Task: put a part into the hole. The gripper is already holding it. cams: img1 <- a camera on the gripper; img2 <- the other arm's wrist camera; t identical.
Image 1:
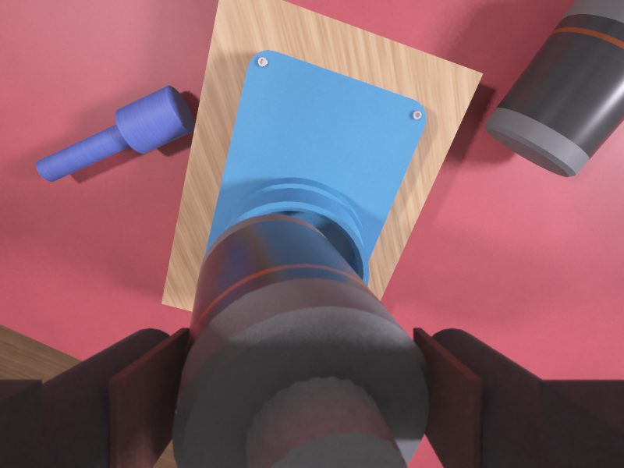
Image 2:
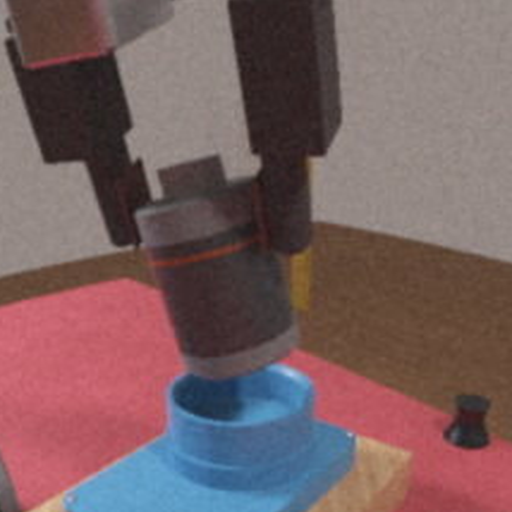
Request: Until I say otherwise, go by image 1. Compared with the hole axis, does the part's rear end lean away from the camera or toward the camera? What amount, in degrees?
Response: Toward, 7°

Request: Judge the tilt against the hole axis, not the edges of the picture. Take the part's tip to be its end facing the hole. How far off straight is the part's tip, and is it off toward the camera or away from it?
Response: 7°, away from the camera

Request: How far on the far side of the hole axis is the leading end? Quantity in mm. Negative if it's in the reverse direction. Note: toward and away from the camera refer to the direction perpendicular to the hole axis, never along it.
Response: -10.4

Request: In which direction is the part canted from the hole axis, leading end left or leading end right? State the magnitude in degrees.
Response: Left, 12°

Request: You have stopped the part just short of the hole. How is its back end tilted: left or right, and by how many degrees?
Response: Right, 12°

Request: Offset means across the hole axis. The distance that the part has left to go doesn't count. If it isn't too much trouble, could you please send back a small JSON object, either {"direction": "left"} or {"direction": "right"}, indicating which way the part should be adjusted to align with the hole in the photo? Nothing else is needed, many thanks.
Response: {"direction": "right"}

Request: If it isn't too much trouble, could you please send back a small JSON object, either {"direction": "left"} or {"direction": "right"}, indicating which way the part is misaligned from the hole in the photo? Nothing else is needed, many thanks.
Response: {"direction": "left"}
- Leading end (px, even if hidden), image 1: (271, 280)
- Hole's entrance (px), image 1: (290, 276)
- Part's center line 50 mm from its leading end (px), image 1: (296, 368)
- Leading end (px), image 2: (242, 352)
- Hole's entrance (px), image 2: (240, 389)
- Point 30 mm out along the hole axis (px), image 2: (239, 326)
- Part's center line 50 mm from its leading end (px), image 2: (209, 238)
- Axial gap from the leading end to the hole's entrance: 22.9 mm
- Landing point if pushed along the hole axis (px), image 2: (243, 401)
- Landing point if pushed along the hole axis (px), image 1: (276, 252)
